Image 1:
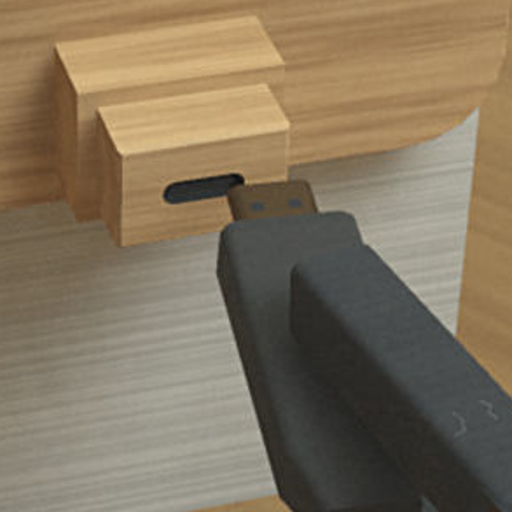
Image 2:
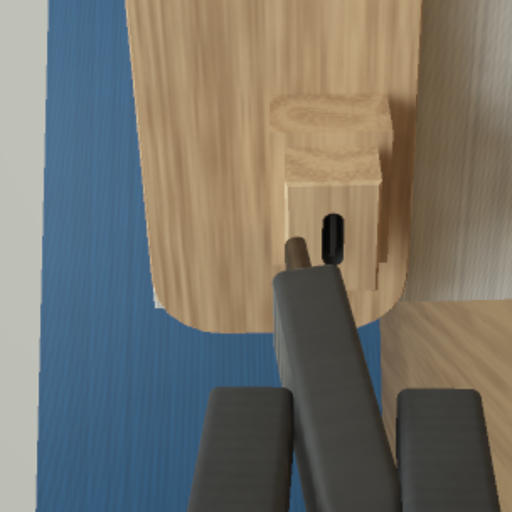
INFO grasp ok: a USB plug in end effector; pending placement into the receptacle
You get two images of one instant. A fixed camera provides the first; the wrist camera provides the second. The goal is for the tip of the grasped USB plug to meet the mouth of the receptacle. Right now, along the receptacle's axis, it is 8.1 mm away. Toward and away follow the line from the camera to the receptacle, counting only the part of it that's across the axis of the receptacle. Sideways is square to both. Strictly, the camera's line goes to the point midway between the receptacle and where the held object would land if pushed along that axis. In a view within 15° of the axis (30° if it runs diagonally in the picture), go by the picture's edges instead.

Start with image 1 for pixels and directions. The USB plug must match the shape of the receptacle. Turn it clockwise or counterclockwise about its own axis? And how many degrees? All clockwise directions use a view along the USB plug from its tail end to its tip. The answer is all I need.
0 deg

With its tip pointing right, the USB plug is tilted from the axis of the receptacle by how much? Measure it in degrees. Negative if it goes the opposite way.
9

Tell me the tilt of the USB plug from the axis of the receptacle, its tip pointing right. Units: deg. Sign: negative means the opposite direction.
9

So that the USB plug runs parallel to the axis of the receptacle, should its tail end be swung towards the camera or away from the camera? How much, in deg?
6 deg towards

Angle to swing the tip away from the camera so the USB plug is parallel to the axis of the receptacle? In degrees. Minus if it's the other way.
6

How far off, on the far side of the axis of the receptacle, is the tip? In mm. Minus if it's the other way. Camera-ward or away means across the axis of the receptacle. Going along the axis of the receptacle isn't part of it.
-2.8
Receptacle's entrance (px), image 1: (203, 188)
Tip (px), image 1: (267, 189)
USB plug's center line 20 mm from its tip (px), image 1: (316, 345)
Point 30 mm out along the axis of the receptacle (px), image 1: (302, 378)
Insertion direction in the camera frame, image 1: [-0.27, -0.51, 0.82]
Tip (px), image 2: (295, 260)
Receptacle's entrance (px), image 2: (333, 240)
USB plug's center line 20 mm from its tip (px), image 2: (328, 402)
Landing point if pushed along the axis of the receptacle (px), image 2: (294, 217)
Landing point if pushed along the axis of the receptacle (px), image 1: (241, 143)

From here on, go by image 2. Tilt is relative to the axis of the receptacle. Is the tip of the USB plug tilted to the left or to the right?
The tip is tilted to the left.

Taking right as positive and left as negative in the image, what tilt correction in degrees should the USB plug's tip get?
9°

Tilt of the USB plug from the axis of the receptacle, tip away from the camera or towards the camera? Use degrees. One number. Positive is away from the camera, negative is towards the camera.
-5

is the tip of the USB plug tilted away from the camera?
no
